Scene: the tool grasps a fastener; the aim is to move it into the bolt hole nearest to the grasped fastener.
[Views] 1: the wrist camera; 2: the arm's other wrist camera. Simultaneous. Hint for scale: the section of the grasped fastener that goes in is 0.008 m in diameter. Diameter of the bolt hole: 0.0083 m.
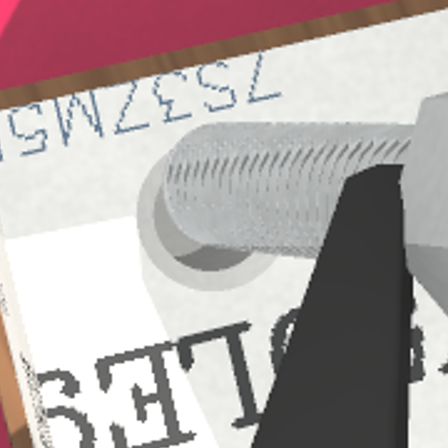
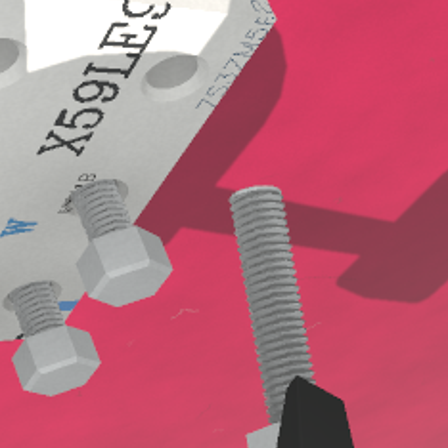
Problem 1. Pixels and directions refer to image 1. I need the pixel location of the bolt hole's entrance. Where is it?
(213, 214)
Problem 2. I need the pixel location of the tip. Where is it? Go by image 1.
(218, 184)
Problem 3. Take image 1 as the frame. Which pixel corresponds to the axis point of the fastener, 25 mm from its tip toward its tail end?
(410, 197)
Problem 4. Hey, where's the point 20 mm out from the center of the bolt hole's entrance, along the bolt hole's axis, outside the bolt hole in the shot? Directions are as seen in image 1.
(256, 223)
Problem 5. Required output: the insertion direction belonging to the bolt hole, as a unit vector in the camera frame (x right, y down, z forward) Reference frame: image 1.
[-0.25, 0.00, 0.97]
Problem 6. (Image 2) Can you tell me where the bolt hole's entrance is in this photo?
(175, 78)
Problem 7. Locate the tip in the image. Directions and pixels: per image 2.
(255, 194)
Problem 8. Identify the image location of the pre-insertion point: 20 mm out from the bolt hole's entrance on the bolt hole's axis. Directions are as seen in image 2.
(222, 184)
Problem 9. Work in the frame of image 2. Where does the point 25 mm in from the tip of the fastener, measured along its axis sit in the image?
(284, 357)
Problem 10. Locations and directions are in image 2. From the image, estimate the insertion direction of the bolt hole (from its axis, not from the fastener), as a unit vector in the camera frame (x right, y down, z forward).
[-0.41, -0.86, 0.30]
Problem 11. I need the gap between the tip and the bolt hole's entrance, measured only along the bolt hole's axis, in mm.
23 mm
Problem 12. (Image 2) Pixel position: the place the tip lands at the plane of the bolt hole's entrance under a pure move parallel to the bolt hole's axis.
(199, 70)
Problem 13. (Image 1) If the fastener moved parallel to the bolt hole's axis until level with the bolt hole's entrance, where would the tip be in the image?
(173, 178)
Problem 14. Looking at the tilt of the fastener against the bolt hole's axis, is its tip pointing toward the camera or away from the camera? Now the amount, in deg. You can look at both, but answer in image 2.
toward, 9 deg
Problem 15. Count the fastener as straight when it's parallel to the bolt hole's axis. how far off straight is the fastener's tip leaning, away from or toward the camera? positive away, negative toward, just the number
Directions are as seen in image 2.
-9°
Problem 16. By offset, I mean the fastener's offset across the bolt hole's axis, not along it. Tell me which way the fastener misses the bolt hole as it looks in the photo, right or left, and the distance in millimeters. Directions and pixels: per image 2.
Right, 4 millimeters
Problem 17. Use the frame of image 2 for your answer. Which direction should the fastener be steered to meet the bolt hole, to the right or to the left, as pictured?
It should be steered to the left.
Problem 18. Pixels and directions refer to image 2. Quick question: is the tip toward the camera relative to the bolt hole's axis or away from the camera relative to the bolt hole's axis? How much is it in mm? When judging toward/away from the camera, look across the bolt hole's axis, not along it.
0 mm
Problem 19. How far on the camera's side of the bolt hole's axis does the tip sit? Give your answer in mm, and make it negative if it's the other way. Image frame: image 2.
0
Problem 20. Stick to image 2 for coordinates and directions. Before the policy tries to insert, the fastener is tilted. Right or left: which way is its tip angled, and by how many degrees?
Right, 14 degrees
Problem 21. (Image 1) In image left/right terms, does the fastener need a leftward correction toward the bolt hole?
No
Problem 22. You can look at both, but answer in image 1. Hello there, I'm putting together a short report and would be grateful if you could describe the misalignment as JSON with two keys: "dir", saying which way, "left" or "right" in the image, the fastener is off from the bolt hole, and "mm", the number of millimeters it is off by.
{"dir": "left", "mm": 3}
